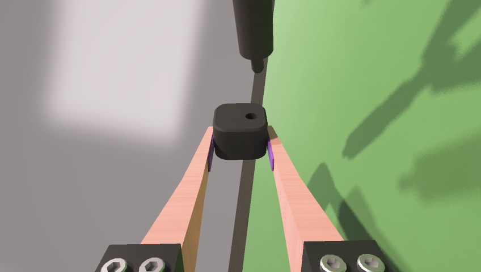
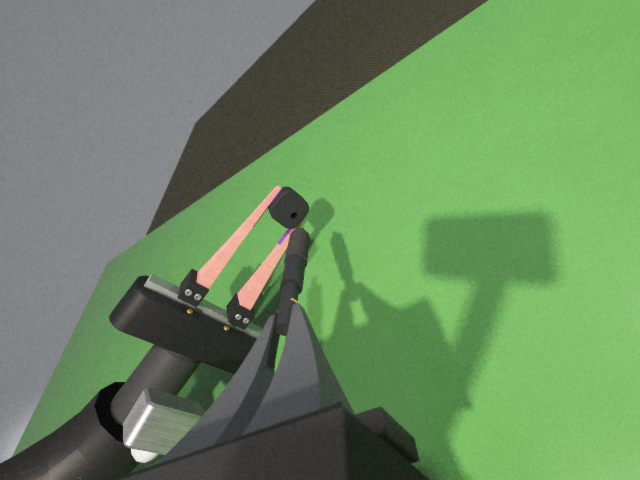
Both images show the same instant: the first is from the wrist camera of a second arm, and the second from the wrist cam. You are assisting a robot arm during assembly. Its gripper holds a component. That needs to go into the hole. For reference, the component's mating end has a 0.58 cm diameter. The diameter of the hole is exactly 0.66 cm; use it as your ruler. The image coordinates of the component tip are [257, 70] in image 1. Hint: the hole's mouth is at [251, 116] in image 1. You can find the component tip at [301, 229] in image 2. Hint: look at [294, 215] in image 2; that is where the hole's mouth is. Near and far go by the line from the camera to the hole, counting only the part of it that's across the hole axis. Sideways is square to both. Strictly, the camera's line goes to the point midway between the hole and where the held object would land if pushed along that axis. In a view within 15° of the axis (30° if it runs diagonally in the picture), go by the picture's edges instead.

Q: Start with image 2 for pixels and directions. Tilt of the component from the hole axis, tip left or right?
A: right
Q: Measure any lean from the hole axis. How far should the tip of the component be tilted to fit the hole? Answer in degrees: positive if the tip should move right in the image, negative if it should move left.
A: -19.1°
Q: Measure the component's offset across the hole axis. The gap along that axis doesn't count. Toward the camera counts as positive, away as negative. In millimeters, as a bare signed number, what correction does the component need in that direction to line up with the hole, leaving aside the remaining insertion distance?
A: 3.3
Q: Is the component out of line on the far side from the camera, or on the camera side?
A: On the far side from the camera, 3.3 mm.
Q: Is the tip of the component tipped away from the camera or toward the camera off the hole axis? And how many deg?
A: toward, 1.0 degrees
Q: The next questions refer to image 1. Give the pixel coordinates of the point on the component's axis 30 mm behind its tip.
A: [253, 10]
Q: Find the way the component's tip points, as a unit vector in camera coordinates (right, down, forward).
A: [0.11, 0.61, 0.79]
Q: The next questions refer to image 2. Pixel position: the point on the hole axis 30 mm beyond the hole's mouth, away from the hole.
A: [301, 227]
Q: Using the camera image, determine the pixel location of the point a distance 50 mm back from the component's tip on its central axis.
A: [294, 268]
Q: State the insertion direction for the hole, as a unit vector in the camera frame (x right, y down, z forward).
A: [-0.27, -0.36, 0.89]
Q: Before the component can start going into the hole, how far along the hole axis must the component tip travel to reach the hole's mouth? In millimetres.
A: 26.1 mm
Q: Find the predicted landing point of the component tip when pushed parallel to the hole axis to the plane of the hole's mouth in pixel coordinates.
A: [295, 219]
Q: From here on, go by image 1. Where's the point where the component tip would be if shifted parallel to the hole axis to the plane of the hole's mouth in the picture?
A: [257, 118]
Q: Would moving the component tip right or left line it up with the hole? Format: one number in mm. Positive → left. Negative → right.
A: 2.9
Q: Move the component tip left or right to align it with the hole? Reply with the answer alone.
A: left
